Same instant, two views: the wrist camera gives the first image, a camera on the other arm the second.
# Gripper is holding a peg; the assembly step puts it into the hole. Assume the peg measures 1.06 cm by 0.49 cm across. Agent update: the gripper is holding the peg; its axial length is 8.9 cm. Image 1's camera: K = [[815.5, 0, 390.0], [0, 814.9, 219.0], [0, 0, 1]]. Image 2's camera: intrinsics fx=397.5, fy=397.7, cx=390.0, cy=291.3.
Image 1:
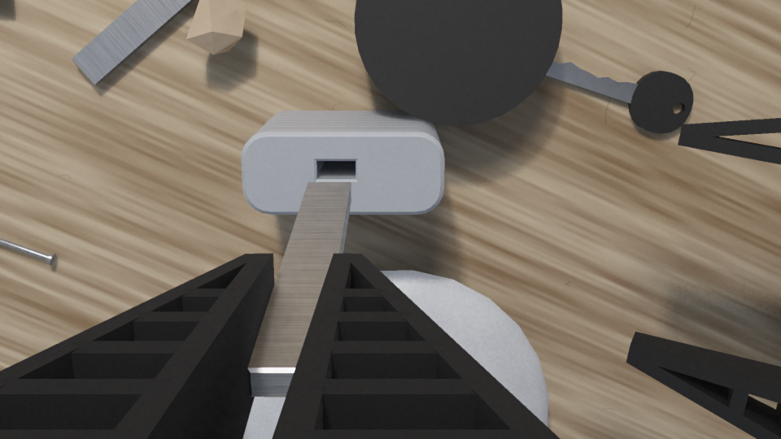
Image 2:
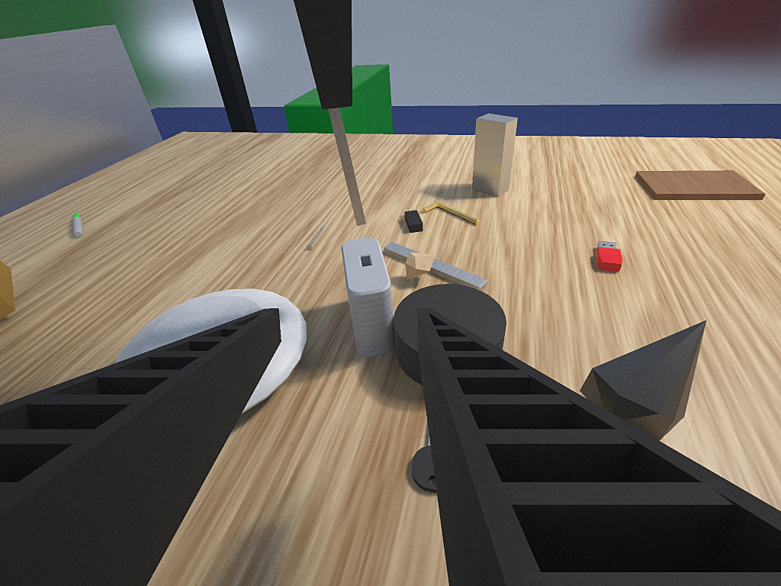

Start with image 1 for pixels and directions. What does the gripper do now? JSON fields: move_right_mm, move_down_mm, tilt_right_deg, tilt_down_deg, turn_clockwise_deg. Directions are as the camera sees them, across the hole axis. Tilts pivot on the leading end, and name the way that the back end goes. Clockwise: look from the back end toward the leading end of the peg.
{"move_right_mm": -0.1, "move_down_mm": 0.0, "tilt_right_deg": 0, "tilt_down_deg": -6, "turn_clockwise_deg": 0}

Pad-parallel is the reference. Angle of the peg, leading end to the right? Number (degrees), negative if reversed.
0.4
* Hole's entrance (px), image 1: (336, 170)
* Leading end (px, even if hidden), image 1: (329, 190)
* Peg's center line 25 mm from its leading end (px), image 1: (321, 227)
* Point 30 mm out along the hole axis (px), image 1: (328, 195)
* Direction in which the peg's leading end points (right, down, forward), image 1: [0.01, -0.35, 0.94]
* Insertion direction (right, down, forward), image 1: [0.00, -0.26, 0.97]
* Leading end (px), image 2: (360, 221)
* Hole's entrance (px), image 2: (365, 260)
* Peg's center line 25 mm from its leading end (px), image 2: (350, 176)
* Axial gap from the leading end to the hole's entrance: 25 mm
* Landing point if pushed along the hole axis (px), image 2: (365, 260)
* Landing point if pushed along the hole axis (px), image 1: (336, 170)
